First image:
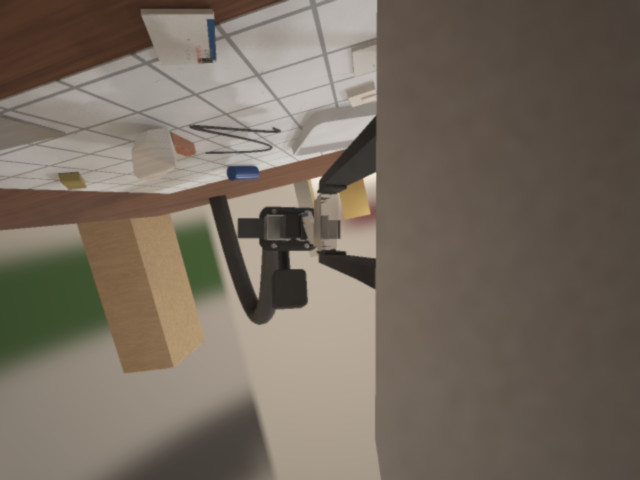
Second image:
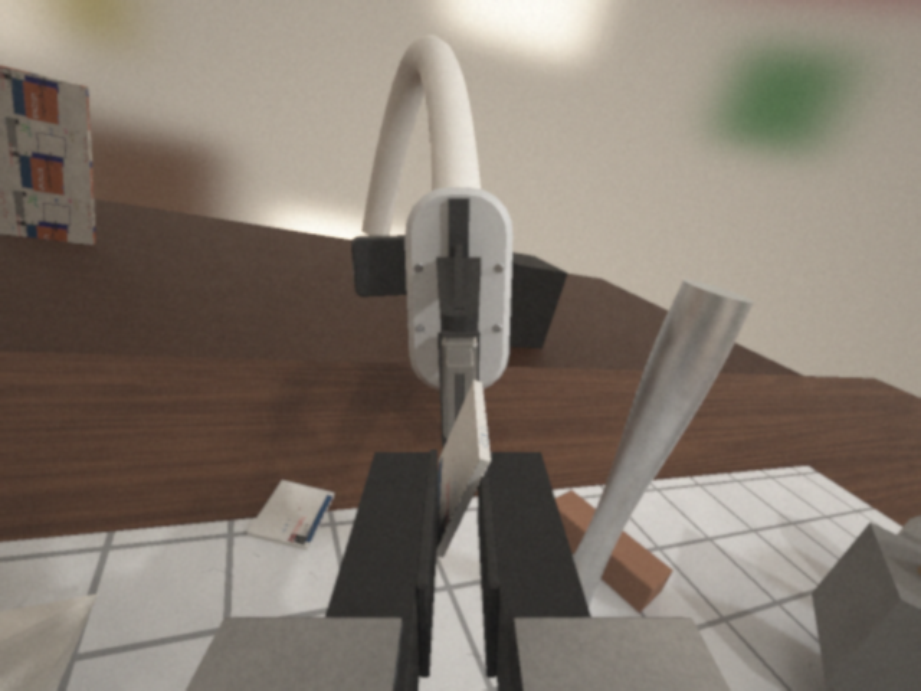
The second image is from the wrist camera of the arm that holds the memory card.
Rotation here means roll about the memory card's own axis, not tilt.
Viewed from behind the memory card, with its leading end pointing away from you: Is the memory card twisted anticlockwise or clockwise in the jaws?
Clockwise
